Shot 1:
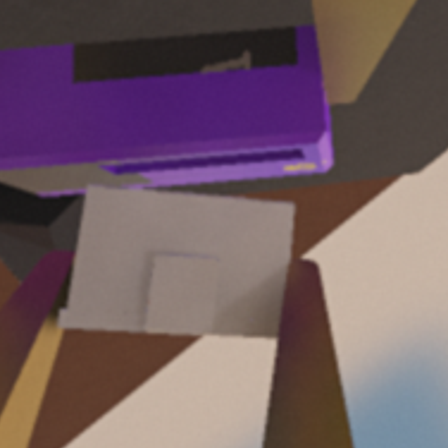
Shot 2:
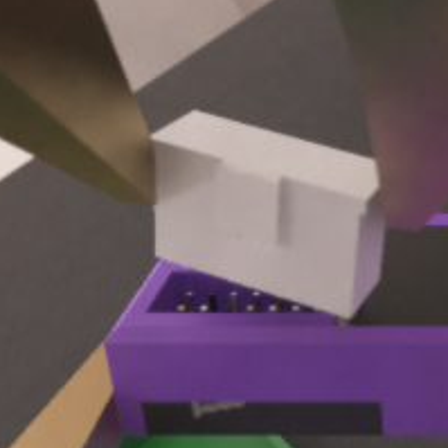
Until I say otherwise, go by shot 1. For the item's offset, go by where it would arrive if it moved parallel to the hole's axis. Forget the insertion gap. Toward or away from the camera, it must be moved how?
Away from the camera
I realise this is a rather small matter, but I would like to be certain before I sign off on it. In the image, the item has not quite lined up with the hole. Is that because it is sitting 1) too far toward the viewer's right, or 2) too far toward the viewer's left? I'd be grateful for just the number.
2
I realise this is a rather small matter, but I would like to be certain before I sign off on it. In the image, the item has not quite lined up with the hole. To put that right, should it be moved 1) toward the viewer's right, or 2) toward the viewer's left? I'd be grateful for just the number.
1
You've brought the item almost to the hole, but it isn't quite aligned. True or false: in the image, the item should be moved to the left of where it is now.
False
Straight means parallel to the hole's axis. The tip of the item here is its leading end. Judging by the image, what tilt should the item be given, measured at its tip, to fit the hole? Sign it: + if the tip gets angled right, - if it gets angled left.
-8°
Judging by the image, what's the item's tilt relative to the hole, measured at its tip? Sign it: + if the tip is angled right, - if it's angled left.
8°
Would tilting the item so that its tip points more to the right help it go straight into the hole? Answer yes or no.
no
